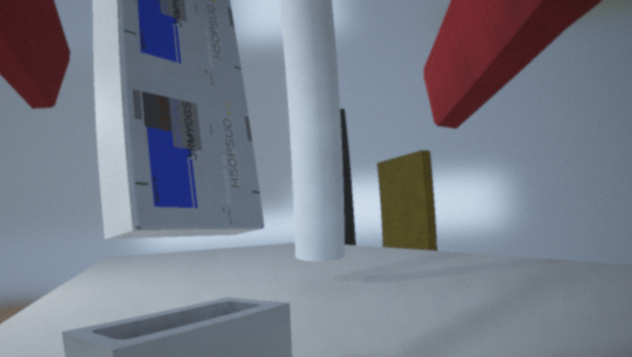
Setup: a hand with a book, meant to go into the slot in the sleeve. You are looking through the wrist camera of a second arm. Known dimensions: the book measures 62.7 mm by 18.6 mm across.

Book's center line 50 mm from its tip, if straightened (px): (184, 97)
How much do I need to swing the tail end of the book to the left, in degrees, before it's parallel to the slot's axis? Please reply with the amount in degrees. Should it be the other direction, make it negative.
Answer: -3
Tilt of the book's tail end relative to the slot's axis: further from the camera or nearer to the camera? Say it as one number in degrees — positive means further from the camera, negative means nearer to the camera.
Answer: 7
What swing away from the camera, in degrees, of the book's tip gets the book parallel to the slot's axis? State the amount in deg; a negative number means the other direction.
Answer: 7
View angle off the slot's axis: 79 degrees
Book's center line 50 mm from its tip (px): (177, 103)
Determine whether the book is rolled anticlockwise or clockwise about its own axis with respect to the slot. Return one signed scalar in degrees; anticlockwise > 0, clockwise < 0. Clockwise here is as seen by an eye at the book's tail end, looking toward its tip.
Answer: 2
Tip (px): (192, 233)
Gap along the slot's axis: 30.3 mm
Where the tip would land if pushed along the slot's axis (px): (199, 316)
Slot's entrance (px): (182, 317)
